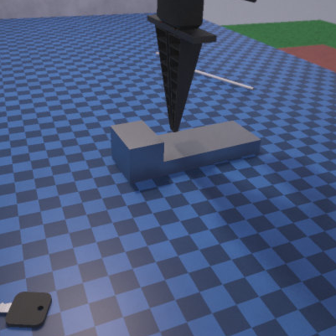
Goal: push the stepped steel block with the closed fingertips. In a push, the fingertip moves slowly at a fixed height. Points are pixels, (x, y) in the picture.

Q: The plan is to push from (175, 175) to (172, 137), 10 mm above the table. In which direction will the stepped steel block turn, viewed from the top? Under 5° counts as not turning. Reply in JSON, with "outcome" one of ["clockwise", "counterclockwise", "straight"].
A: {"outcome": "clockwise"}
